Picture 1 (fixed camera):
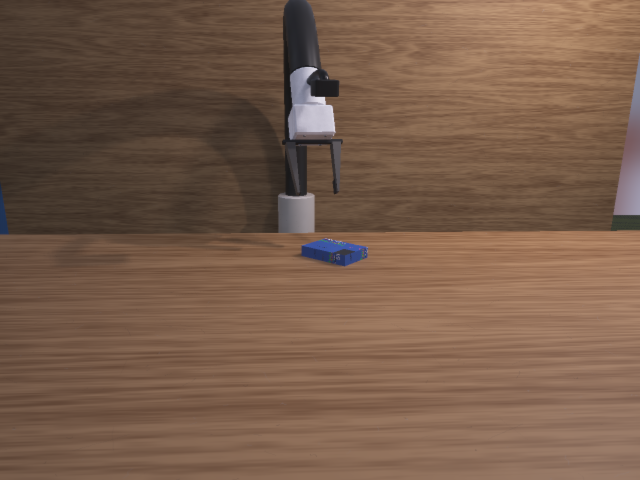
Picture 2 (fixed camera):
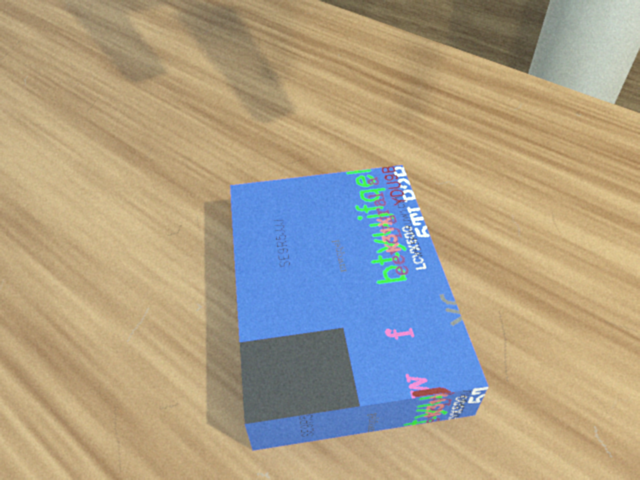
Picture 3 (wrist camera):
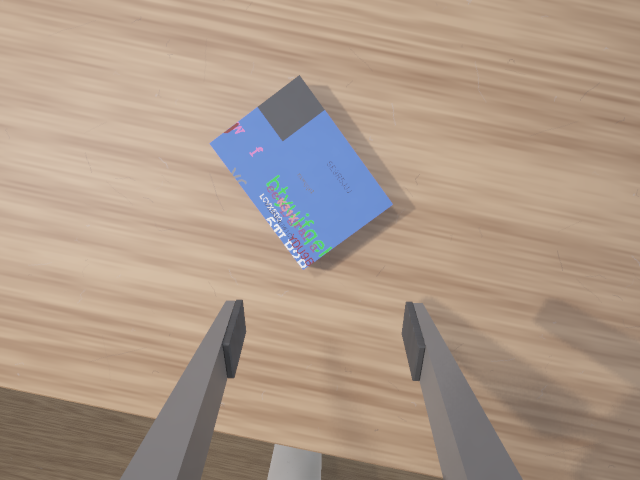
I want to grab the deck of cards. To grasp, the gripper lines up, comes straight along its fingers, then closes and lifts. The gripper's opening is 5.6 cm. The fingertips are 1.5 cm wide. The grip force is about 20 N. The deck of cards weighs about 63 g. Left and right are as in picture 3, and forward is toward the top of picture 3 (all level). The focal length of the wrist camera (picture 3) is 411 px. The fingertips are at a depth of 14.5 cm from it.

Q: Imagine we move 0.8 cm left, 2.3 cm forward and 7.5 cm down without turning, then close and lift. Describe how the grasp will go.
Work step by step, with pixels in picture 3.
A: Open fingertips: (256, 238) and (362, 239)
Their height above the table: 1.4 cm
Way in: clear.
The fingers overlap it by 0.6 cm from their tips.
They meet a corner or a slope.
That's too steep for friction to hold.
Answer: It slips out of the fingers as they lift.

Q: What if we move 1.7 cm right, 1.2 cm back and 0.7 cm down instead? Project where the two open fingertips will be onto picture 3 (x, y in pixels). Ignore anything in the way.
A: (294, 342) and (445, 344)

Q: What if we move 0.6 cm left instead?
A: (227, 315) and (386, 317)
